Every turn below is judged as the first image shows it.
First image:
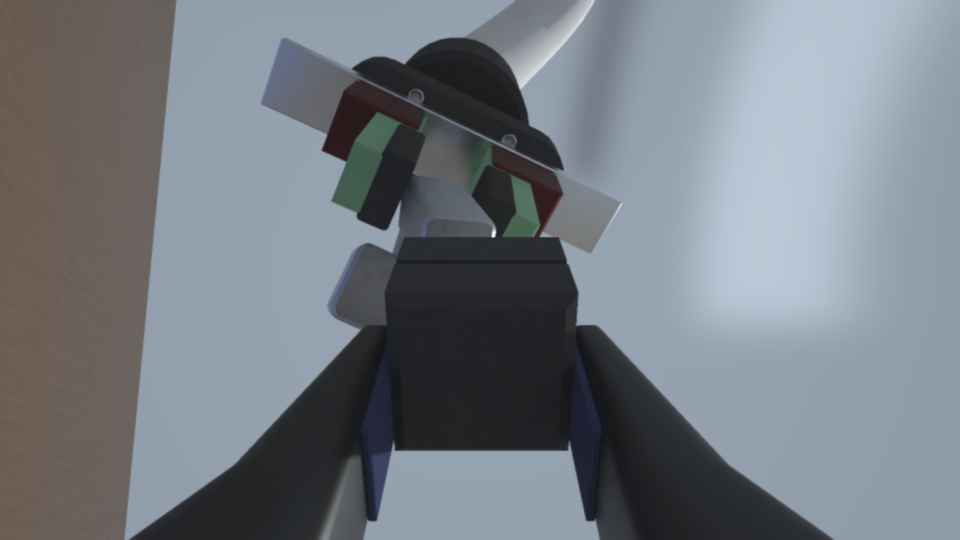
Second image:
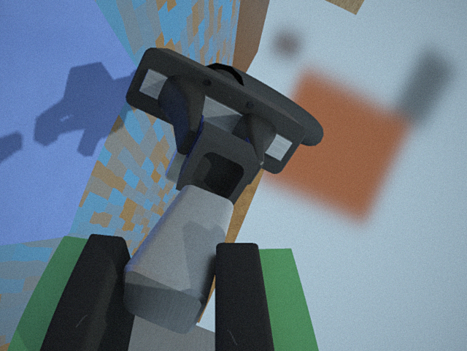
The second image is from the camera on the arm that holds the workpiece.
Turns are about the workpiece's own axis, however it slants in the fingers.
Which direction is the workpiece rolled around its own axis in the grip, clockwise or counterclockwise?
counterclockwise

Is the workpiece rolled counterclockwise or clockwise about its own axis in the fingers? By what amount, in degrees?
16.8° counterclockwise
